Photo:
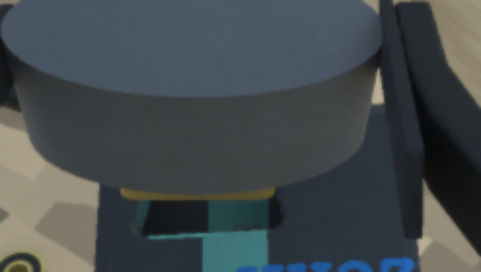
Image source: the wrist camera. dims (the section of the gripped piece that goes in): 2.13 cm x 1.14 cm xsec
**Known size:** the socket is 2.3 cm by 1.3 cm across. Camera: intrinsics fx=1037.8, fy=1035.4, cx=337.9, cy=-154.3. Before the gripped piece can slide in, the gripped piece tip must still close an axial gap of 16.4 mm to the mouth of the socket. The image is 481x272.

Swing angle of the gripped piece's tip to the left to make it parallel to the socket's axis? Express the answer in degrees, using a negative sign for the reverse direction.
-3
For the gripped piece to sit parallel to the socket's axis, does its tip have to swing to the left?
No
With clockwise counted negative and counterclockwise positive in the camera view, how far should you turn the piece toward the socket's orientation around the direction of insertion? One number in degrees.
+2°
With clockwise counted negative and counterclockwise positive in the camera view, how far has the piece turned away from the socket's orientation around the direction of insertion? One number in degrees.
-2°
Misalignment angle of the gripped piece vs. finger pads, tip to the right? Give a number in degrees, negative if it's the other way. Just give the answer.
-4
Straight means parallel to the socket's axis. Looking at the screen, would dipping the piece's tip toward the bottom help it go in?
No
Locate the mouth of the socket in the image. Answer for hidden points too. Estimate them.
[209, 188]
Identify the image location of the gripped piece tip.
[200, 163]
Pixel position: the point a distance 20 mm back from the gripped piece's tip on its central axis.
[198, 90]
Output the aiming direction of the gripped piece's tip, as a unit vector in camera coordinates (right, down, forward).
[-0.08, 0.69, 0.72]
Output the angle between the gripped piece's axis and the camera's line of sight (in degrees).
27
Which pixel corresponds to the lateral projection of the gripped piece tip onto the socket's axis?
[199, 161]
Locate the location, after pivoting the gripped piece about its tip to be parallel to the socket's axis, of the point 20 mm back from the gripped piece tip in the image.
[185, 123]
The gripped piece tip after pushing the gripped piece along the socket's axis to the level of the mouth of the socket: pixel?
[209, 189]
